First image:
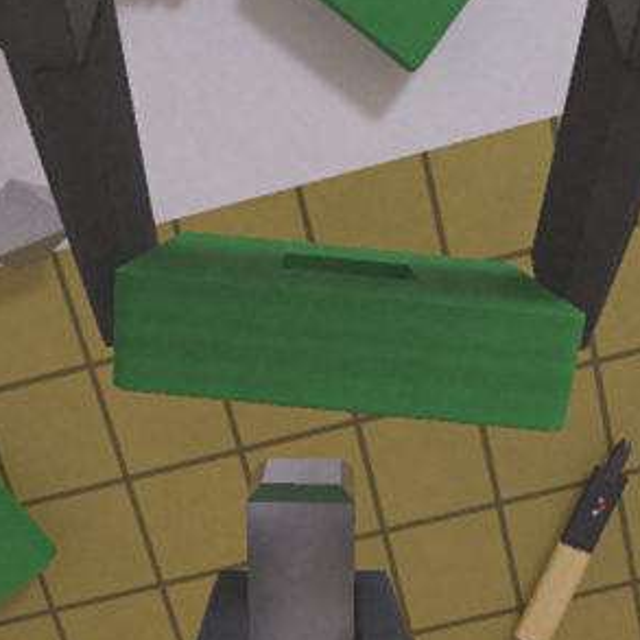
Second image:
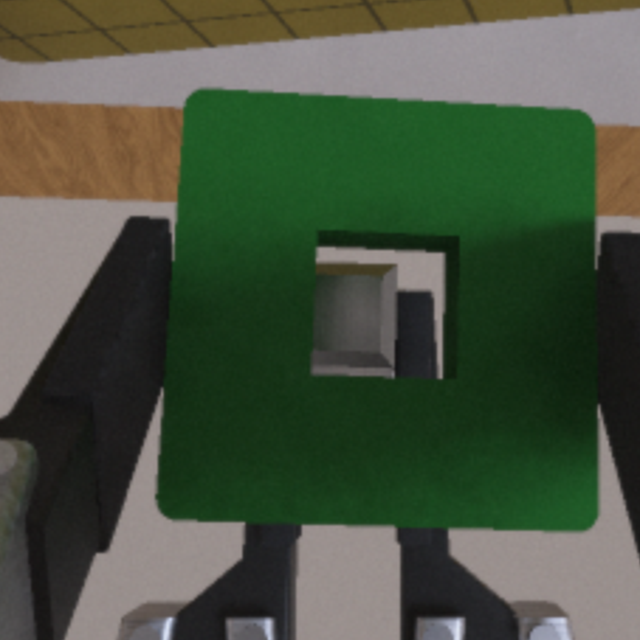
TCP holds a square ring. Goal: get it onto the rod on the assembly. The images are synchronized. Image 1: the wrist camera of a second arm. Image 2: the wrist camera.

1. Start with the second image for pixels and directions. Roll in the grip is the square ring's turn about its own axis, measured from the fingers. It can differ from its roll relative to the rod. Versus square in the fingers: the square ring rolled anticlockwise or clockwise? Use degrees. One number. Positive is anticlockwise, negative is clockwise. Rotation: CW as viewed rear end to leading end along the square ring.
0
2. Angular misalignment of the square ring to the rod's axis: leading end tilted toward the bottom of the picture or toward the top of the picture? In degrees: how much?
0 deg
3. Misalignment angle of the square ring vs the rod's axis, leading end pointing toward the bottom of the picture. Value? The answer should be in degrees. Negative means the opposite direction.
0
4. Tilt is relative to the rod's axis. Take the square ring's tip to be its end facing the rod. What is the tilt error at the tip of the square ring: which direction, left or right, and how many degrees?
Left, 5°
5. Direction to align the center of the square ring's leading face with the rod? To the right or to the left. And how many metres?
Left, 0.0046 m
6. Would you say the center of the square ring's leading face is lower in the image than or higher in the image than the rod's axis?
Lower
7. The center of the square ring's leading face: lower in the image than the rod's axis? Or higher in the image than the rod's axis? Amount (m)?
Lower, 0.0021 m
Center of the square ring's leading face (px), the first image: (338, 362)
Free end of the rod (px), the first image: (302, 470)
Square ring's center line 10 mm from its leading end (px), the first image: (346, 285)
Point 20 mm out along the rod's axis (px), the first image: (302, 325)
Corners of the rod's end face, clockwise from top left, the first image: (267, 458), (340, 459), (340, 483), (262, 482)
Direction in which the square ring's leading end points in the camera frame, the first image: [-0.09, 0.94, 0.32]
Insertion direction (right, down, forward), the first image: [0.00, 0.95, 0.33]
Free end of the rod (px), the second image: (343, 312)
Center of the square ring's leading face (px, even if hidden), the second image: (377, 315)
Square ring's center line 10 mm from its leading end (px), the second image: (384, 306)
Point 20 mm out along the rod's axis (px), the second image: (339, 294)
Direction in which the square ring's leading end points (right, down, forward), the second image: [-0.09, 0.23, 0.97]
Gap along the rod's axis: 0.0156 m
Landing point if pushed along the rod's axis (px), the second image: (377, 327)
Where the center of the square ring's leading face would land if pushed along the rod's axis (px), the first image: (336, 475)
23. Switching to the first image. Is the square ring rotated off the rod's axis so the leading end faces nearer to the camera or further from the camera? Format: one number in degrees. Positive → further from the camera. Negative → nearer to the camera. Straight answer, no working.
0
